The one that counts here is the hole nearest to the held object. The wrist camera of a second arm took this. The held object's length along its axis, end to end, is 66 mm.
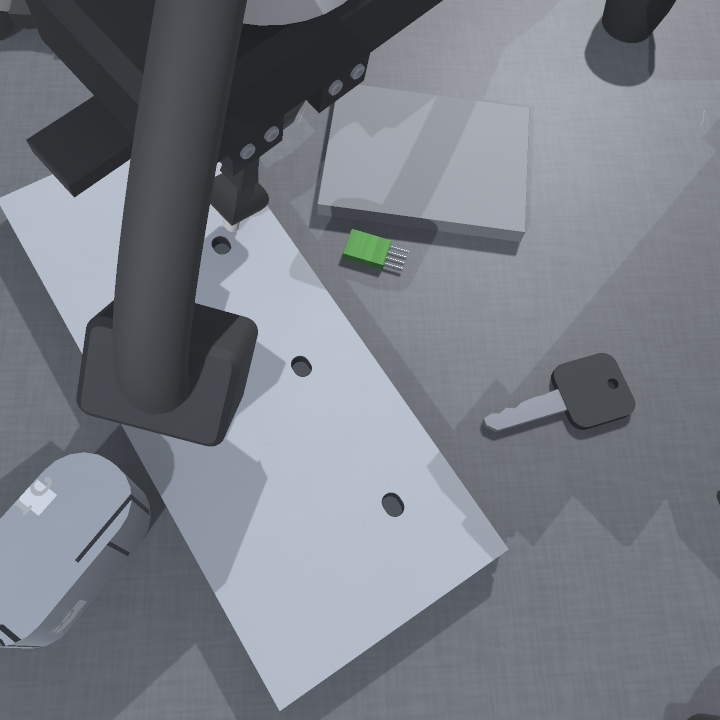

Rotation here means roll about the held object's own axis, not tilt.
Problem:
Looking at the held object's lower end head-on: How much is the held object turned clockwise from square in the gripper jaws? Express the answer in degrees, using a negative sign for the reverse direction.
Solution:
0
